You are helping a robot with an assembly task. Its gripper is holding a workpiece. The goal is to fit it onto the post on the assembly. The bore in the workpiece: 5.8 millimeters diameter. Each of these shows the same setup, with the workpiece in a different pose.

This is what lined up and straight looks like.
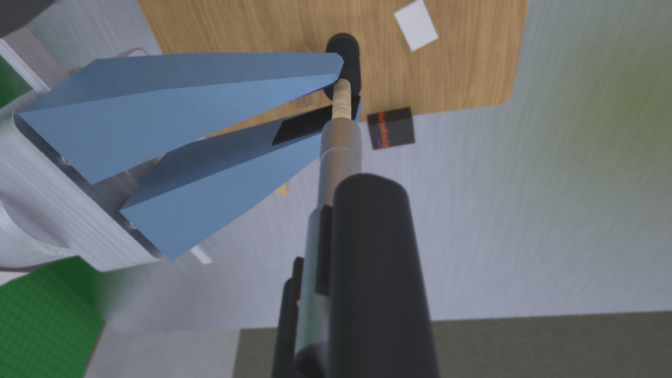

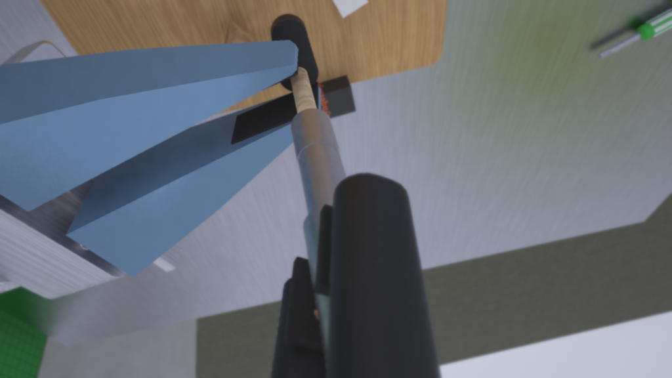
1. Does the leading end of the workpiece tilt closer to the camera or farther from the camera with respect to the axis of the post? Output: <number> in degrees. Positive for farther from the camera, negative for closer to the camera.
0
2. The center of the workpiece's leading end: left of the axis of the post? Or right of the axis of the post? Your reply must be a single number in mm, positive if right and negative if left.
0
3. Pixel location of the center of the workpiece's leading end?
x=310, y=124

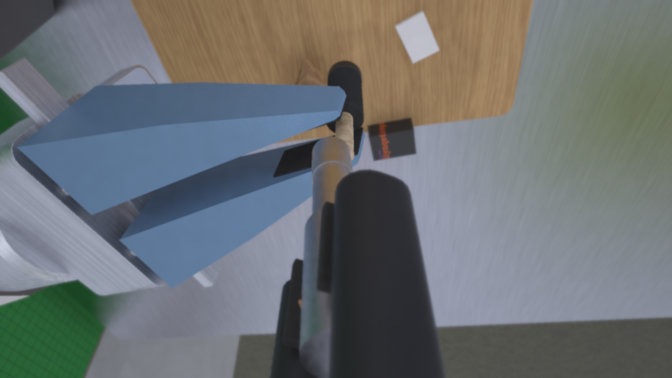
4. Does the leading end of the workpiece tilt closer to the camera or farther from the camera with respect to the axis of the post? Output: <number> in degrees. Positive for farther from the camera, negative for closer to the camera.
7
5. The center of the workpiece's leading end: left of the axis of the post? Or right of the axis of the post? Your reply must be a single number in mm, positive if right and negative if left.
-4
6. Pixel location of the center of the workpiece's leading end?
x=331, y=153

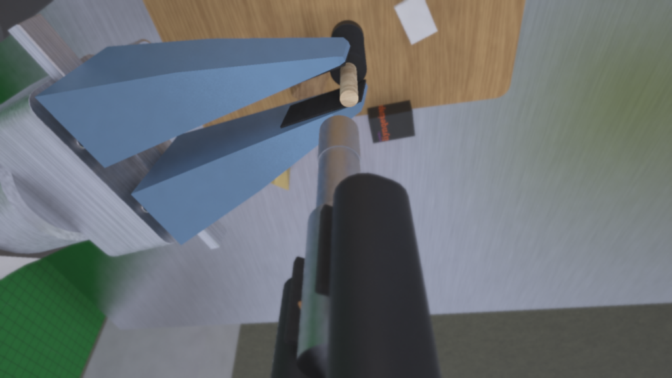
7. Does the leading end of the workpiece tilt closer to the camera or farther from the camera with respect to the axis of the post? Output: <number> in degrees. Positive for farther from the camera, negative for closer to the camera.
-1
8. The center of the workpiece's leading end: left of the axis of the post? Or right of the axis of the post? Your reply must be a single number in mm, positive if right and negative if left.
-3
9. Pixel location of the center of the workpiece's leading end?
x=339, y=132

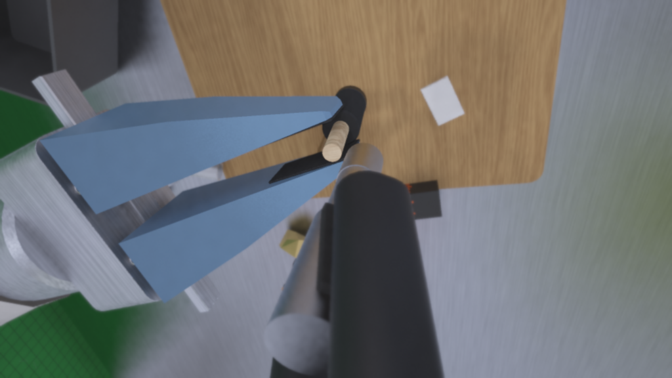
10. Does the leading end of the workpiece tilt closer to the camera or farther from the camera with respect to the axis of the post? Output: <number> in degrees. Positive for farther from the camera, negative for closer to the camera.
-2
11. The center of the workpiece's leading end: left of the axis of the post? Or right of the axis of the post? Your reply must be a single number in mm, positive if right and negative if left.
9
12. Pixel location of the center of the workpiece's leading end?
x=364, y=159

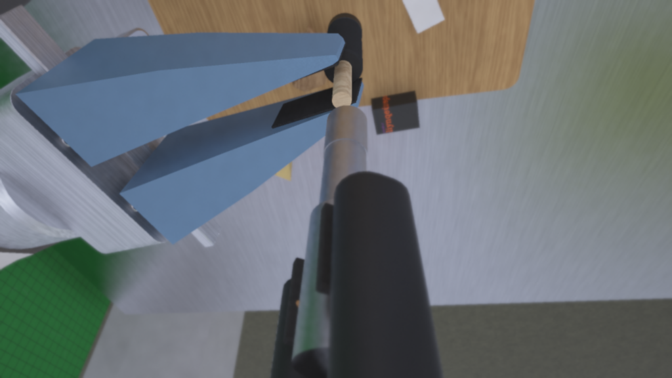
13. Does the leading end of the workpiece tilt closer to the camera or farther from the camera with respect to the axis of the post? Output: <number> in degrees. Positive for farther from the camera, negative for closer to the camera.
-2
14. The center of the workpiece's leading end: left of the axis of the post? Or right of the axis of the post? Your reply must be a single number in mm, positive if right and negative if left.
2
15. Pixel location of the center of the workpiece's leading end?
x=347, y=122

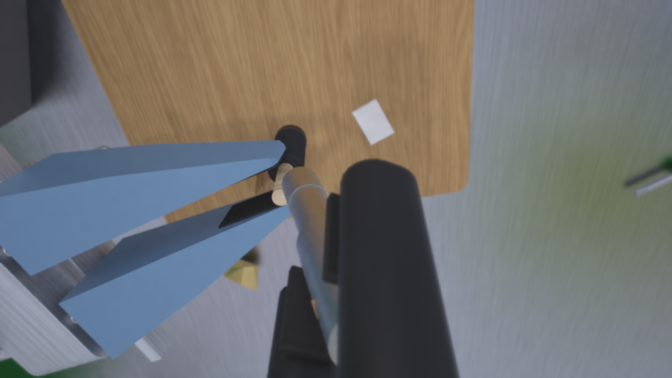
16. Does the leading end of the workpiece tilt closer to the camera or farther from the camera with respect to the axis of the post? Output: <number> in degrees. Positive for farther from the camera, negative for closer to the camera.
6
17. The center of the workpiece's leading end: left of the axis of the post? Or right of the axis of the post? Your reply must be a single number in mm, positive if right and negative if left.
5
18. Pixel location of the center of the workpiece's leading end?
x=299, y=183

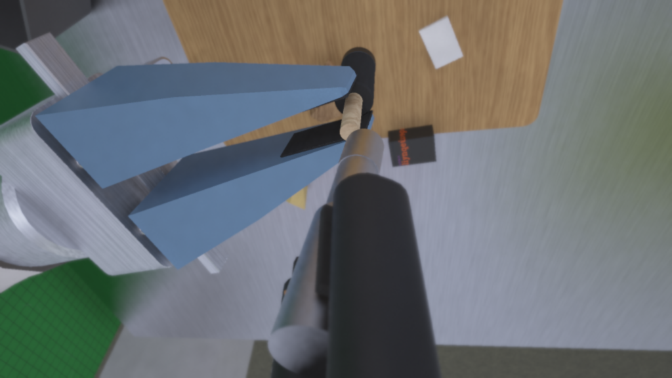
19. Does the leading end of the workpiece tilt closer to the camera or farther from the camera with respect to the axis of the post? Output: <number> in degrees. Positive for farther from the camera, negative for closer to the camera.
2
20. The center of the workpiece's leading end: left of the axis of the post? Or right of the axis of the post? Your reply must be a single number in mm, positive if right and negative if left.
4
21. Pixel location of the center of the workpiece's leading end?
x=364, y=145
